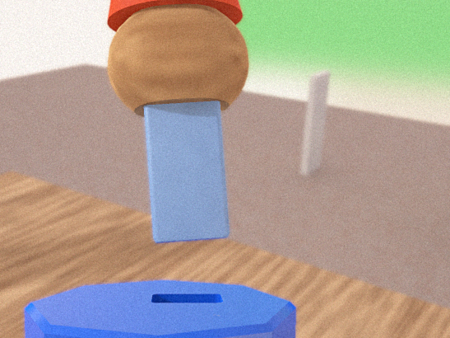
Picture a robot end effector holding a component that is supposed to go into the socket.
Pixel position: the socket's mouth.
(186, 298)
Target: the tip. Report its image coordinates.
(191, 240)
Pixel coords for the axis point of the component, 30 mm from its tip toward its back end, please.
(178, 59)
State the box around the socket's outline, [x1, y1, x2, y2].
[150, 293, 223, 303]
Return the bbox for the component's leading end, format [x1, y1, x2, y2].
[155, 236, 228, 243]
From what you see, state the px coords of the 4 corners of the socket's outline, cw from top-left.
(152, 293), (220, 293), (223, 302), (150, 303)
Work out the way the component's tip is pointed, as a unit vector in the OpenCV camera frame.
[0.07, 1.00, -0.03]
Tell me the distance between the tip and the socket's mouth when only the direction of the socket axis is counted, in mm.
11 mm
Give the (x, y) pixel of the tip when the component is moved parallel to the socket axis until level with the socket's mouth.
(191, 308)
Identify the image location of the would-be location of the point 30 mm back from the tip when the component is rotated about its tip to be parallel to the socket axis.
(192, 52)
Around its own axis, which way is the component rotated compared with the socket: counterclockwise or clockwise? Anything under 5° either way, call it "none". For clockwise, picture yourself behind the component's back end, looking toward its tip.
none
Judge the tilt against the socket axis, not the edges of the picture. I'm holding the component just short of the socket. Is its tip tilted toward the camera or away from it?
Toward the camera.
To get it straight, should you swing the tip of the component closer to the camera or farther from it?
farther
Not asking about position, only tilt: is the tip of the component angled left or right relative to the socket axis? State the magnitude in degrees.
Right, 4°
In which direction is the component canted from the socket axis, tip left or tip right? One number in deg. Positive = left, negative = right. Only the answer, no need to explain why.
-4
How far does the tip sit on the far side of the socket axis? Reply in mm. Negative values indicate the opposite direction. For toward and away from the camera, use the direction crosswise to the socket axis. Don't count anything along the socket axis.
-8
